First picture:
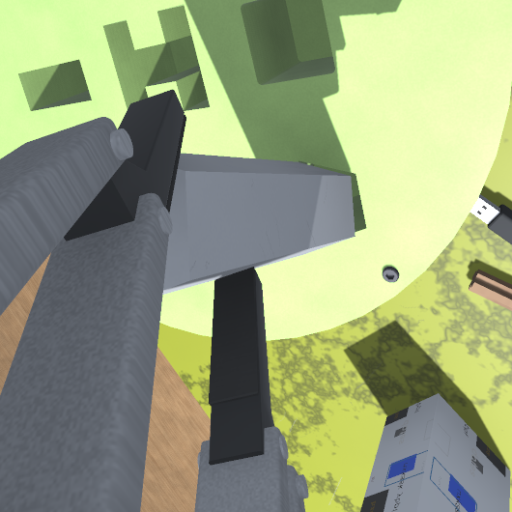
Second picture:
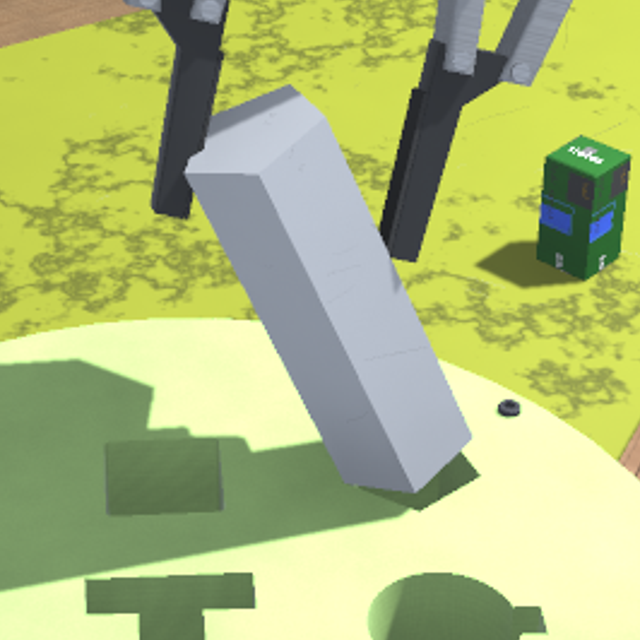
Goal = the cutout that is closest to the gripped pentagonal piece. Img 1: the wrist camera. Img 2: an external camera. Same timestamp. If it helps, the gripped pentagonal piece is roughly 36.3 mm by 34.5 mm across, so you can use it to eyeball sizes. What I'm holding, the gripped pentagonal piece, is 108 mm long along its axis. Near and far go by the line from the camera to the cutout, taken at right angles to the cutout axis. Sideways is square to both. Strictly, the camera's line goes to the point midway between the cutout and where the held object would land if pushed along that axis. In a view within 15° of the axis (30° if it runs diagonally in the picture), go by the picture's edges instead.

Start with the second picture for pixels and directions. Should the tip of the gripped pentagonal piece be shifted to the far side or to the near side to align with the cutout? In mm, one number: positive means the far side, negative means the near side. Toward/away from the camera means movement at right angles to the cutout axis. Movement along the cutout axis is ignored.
+1
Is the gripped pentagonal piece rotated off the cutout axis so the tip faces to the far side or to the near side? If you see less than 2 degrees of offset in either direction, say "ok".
Far side
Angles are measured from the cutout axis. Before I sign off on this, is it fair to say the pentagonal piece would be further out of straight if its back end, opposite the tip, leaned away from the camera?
No
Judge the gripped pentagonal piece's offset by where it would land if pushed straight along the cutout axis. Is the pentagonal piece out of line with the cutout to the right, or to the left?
left
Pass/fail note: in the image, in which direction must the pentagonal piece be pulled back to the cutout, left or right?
Right
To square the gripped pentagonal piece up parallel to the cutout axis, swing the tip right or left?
Left
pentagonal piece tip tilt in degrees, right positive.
21.7
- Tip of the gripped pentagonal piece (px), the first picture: [314, 207]
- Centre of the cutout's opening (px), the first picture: [322, 203]
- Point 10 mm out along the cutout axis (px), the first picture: [314, 213]
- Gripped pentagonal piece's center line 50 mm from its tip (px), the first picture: [253, 213]
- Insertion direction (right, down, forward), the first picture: [0.45, -0.31, 0.84]
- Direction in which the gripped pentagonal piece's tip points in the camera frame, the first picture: [0.52, 0.06, 0.85]
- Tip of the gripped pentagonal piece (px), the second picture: [405, 446]
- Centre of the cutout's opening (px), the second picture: [409, 465]
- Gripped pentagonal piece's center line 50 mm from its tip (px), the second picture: [338, 309]
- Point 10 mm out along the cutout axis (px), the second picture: [410, 436]
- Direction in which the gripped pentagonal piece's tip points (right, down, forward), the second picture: [0.43, 0.74, 0.52]
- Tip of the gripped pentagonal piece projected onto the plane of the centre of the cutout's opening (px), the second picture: [404, 467]
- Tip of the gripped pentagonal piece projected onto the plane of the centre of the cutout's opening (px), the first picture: [319, 200]
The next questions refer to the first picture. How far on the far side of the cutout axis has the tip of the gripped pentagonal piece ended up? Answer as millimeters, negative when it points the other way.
0
